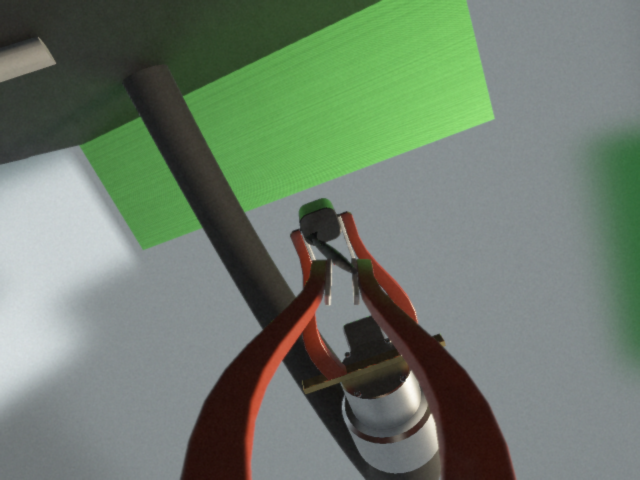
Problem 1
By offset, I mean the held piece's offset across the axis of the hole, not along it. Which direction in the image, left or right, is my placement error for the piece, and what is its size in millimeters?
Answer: Left, 3.2 mm

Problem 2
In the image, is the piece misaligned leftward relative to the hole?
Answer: Yes

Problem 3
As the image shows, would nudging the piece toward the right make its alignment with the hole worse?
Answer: No

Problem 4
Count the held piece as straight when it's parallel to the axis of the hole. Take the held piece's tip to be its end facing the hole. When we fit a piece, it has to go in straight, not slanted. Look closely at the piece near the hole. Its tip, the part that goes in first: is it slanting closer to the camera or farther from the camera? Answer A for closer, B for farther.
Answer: B

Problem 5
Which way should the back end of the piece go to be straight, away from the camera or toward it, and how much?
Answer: Away from the camera, 3 degrees.

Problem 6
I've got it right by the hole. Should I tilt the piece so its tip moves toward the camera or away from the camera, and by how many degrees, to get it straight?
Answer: Tip toward the camera, 3°

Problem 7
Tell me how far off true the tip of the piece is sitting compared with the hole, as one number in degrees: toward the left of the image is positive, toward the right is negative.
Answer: 14°
